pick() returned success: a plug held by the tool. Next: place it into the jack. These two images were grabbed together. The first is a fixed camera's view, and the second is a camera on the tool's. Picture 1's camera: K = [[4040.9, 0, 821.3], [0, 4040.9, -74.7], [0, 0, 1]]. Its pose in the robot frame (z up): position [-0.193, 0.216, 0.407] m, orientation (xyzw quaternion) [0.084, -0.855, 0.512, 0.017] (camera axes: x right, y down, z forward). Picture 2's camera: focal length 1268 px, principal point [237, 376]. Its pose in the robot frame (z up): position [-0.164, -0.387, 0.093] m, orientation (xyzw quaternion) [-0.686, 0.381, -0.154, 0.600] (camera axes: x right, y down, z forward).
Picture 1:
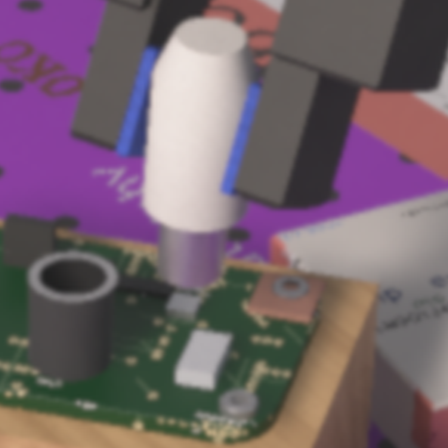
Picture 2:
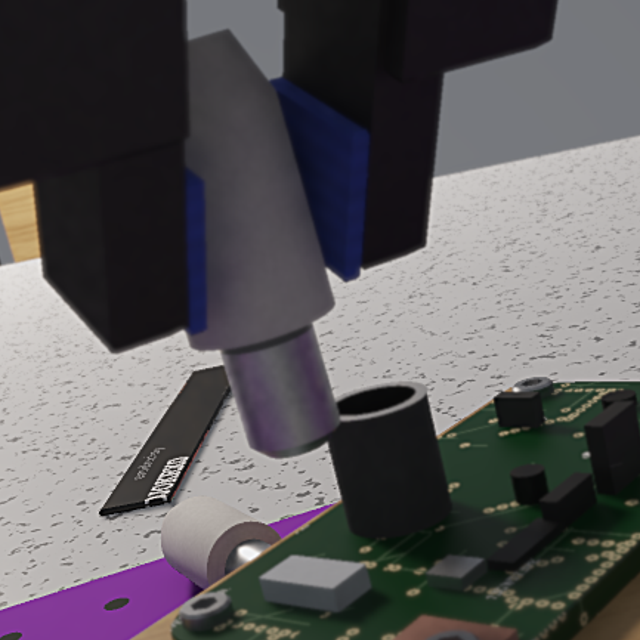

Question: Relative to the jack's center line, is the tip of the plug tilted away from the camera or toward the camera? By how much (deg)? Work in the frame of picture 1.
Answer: Away, 1°
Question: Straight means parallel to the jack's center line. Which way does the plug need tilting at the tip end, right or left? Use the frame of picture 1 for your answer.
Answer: Right
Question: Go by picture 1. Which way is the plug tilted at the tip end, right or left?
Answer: Left
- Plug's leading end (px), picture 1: [189, 276]
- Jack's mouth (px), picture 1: [72, 276]
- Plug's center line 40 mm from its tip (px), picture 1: [209, 57]
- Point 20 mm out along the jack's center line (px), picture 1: [76, 166]
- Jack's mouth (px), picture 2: [372, 400]
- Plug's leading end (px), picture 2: [298, 444]
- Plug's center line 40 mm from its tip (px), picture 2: [189, 81]
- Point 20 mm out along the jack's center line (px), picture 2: [334, 239]
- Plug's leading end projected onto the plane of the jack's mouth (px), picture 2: [301, 457]
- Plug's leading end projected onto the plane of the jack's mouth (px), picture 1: [188, 284]
